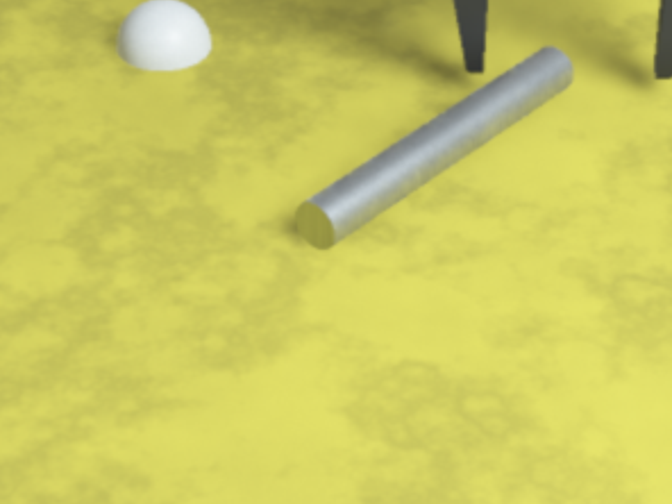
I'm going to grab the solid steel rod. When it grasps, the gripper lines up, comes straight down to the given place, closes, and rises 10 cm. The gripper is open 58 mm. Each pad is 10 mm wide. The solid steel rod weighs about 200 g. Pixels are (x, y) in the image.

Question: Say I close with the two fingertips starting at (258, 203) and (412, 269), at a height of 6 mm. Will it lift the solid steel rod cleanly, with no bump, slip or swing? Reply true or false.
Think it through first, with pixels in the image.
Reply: Way in: clear.
The fingers overlap it by 10 mm from their tips.
Width at the pads: 16 mm
Once gripped, the pads press on it head-on.
Weight: about 200 g
Center of mass: (441, 142), 60 mm horizontally from the middle of where it's gripped
The pads can hold that.
Answer: true
